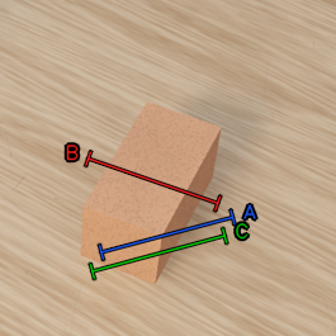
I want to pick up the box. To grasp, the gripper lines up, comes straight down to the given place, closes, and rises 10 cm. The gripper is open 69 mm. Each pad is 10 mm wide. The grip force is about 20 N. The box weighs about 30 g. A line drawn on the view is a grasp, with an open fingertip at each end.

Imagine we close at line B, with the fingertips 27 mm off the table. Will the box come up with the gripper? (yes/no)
yes
